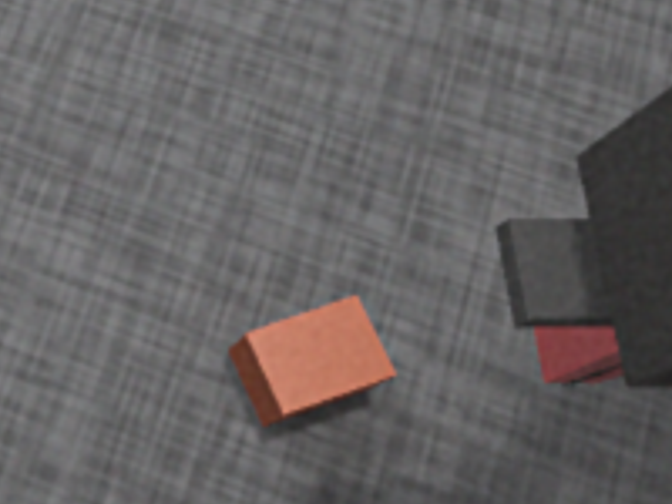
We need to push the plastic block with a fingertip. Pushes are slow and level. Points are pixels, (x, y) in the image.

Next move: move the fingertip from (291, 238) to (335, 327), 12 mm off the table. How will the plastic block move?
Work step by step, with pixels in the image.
In the image, it goes mostly down.
The center of mass is at (309, 361).
The push's line passes right of the center of mass.
Pushing down, right of the center of mass, turns it clockwise.
Answer: It slides, and turns clockwise by about 25° (seen from above).
